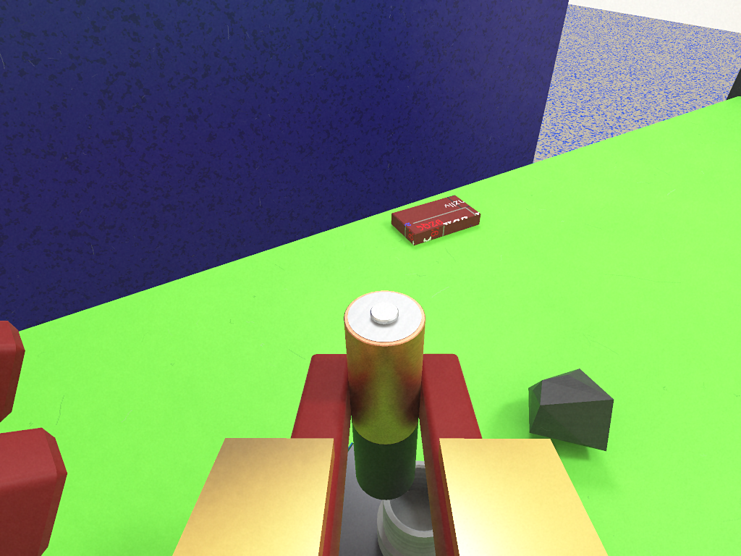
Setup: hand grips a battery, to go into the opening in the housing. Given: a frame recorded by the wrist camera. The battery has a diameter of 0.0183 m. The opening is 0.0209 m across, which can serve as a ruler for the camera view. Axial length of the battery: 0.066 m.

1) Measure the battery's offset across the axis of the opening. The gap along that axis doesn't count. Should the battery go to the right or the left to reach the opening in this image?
The right

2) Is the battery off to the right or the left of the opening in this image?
The left
